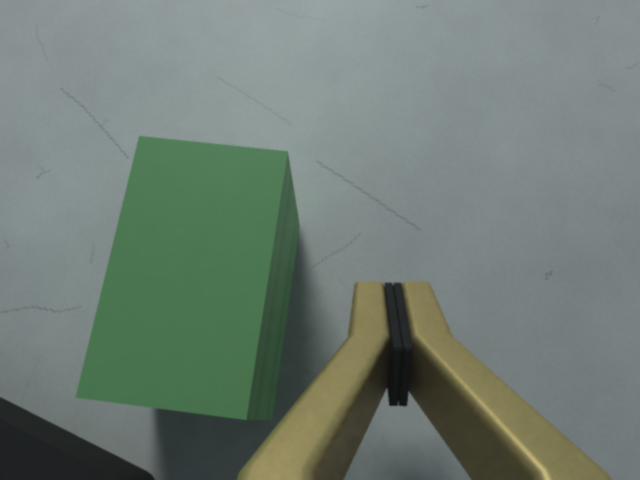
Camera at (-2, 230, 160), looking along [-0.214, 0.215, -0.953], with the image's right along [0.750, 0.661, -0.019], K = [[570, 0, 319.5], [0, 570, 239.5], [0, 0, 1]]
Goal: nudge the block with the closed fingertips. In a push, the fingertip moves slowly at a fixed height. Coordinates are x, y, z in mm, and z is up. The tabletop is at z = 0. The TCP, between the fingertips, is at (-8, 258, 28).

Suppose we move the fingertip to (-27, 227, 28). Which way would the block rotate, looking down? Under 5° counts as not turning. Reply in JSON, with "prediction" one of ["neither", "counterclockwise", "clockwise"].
{"prediction": "clockwise"}

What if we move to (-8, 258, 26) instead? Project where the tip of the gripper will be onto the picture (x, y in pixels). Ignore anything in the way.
(389, 311)

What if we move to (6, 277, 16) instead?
(473, 297)

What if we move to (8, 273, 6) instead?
(460, 322)
